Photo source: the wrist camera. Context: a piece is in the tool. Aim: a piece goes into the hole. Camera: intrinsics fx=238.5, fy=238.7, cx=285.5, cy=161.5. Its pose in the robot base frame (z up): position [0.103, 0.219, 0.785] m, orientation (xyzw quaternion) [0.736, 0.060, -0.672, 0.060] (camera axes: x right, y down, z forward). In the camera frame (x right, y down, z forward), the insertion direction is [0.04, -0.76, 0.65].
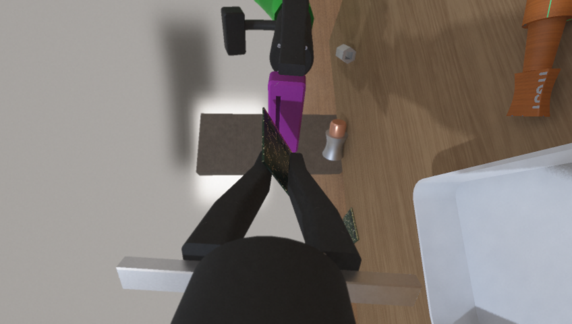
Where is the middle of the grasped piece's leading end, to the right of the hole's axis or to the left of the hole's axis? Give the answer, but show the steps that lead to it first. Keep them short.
Leading end at [280, 134], hole at [277, 125]
Gap along the axis ≈ 13.4 mm
Pushed straight in, it lands at [280, 124]
Its miss has a component of 3.1 px to the right
Scale that way ≈ 1.08 px/mm
Offset = 3.1 / 1.08 = 2.9 mm
=> right
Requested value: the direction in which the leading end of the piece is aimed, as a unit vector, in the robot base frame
[-0.81, 0.58, 0.00]
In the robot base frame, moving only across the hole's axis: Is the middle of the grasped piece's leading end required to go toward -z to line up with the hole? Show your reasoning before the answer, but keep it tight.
Move to the right ≈ -2.9 mm, along [0.06, -0.09, -0.99]
Move further from the camera ≈ 2.5 mm, along [-0.65, -0.76, 0.03]
z: -2.9 × -0.99 + 2.5 × 0.03 = 2.9 mm
=> no
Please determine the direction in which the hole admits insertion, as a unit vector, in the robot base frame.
[-0.76, 0.64, -0.11]
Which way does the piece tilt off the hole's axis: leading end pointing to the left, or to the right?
left
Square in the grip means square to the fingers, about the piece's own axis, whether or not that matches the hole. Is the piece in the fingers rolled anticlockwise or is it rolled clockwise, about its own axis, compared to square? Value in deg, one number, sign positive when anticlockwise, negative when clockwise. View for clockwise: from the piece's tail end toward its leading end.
28
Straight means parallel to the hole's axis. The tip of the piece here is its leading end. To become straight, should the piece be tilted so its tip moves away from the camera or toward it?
It should be tilted so its tip moves toward the camera.
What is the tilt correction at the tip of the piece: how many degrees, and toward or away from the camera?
5° toward the camera
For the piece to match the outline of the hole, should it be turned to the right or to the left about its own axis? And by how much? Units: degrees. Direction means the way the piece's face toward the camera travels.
28° right
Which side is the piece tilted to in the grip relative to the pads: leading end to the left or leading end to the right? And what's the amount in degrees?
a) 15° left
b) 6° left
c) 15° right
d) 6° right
b
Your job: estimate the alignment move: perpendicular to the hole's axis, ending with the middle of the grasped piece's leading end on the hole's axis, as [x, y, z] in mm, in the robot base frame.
[-1.8, -1.6, 2.9]
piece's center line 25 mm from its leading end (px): [281, 153]
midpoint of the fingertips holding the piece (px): [280, 164]
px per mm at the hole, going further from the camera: 0.8
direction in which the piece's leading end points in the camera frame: [-0.07, -0.71, 0.70]
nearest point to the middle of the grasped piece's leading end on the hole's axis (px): [276, 135]
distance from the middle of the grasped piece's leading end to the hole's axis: 3.8 mm
